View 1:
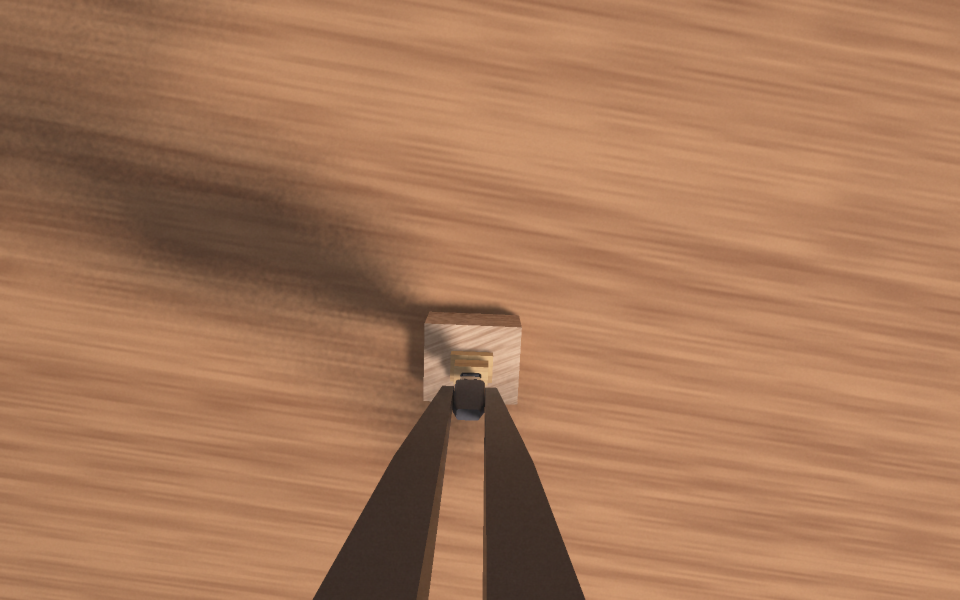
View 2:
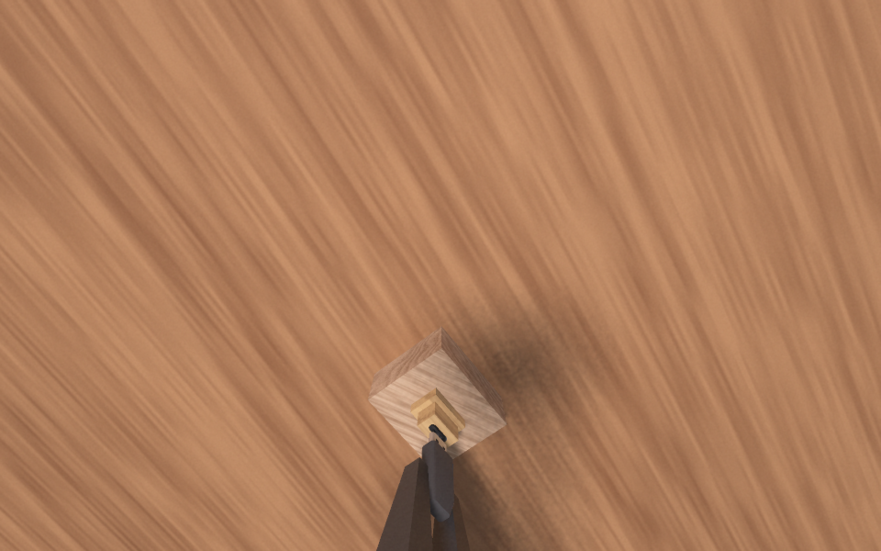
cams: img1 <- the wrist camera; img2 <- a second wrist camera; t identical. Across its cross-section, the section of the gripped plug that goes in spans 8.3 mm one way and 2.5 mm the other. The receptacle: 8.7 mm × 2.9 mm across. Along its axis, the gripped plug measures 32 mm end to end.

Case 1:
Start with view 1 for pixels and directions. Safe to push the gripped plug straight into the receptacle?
Yes. It's lined up and straight, so slide it straight in.
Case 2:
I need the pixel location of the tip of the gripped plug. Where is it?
(470, 379)
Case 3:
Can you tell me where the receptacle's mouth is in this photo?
(470, 376)
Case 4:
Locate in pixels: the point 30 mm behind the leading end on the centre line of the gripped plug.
(468, 412)
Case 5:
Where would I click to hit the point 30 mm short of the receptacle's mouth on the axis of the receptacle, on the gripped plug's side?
(468, 407)
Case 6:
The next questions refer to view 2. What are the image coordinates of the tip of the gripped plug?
(437, 440)
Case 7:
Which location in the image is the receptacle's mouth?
(437, 433)
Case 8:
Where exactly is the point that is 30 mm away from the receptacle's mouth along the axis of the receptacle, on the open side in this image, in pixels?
(437, 496)
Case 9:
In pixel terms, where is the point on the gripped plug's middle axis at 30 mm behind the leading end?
(437, 505)
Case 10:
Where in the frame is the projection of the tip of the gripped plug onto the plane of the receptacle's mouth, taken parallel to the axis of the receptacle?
(437, 433)
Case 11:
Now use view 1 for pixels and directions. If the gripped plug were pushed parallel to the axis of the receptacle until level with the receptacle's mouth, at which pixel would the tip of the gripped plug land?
(470, 375)
